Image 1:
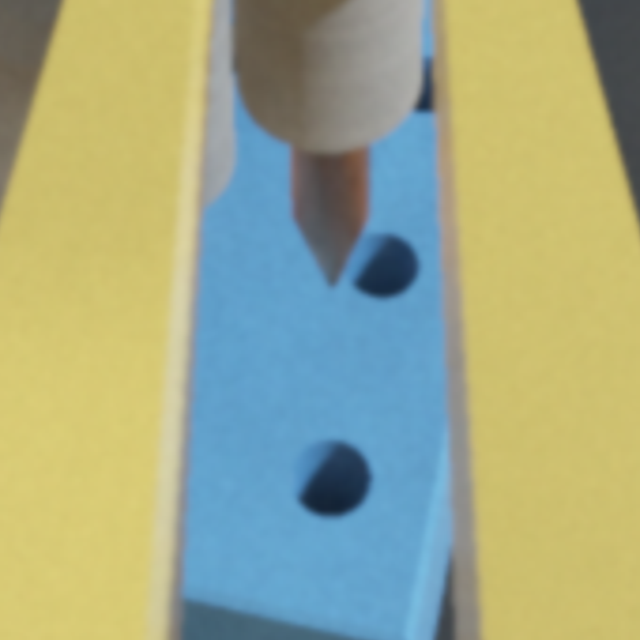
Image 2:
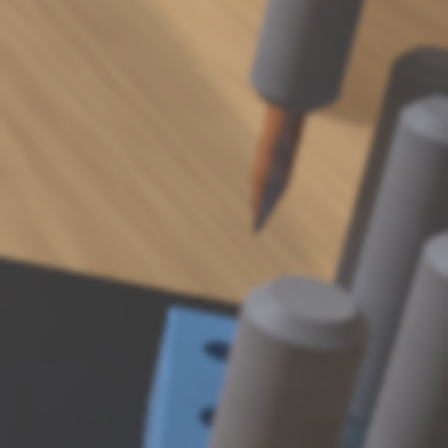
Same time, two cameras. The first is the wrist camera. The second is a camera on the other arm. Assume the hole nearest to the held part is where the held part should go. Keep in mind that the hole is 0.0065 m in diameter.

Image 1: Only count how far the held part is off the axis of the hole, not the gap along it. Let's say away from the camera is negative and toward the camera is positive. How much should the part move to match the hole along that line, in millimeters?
+2.0 mm
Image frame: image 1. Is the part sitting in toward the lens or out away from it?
out
